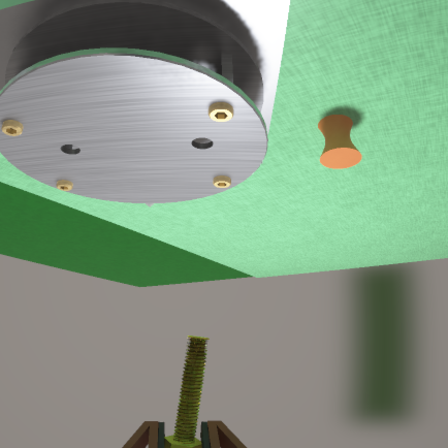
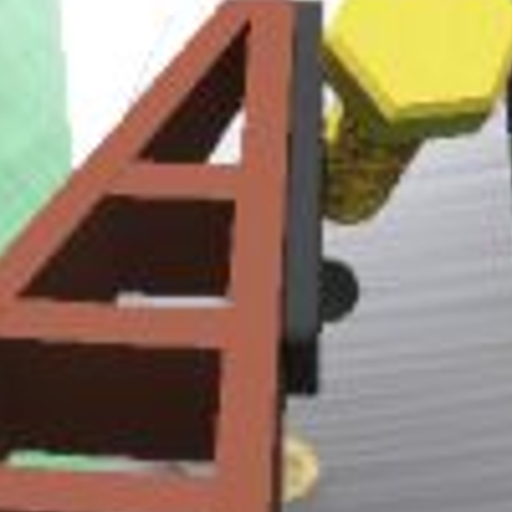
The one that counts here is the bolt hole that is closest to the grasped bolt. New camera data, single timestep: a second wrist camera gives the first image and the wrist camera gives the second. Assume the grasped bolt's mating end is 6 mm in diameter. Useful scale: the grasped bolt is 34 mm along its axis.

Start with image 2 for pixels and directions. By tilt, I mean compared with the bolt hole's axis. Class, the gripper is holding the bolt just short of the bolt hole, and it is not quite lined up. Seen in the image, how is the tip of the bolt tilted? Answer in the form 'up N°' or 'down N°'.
down 4°
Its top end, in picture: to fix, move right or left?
left
